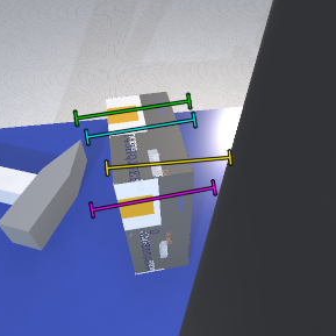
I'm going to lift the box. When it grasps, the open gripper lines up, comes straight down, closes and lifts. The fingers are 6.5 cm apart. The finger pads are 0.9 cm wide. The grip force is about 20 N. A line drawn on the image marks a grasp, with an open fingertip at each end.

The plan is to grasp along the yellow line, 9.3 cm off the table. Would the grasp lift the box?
Yes
